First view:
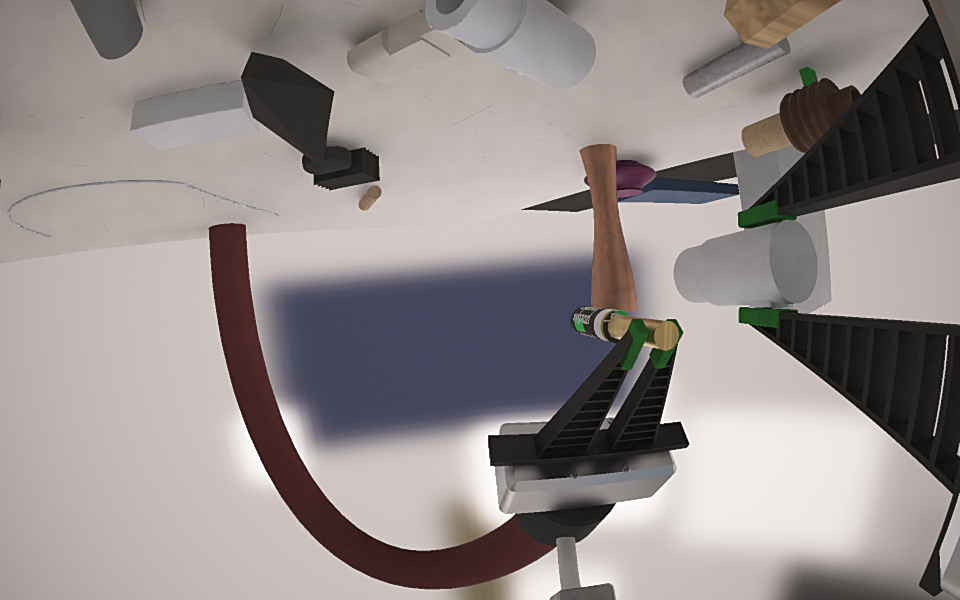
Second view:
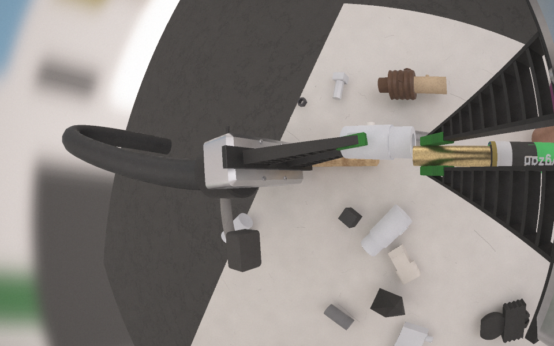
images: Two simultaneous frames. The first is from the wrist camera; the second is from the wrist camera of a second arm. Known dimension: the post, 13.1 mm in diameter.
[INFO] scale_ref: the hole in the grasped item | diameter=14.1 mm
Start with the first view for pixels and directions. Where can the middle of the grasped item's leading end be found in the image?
(695, 275)
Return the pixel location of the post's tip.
(666, 335)
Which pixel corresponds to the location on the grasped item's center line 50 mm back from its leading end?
(777, 263)
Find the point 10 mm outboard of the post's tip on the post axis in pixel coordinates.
(678, 338)
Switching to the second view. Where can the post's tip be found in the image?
(413, 155)
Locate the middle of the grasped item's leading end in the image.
(413, 142)
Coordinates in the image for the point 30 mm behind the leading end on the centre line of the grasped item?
(377, 142)
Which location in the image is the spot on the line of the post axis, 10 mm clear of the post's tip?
(399, 155)
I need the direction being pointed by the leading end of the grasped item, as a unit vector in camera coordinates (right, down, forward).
[0.73, 0.06, -0.68]
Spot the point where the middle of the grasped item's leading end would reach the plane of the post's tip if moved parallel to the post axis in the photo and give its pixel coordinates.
(418, 142)
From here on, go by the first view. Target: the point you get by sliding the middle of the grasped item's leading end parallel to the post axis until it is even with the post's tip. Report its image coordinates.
(690, 275)
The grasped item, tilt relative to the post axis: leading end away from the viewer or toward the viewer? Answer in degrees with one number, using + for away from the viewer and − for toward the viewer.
-2
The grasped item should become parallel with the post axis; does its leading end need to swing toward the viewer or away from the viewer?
Away
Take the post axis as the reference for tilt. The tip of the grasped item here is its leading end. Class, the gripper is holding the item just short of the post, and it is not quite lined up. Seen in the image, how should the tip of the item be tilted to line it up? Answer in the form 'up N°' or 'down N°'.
up 3°
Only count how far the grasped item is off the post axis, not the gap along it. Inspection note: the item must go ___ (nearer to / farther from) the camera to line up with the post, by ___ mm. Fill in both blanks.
Nearer to, 11 mm
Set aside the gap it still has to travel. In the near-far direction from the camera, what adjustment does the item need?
Move it nearer the camera.
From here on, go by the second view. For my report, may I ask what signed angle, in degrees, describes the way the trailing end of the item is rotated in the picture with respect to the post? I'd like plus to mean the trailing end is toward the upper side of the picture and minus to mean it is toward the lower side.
+2°
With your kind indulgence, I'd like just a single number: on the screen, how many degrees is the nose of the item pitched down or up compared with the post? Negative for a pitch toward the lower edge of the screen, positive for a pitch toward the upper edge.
-2°
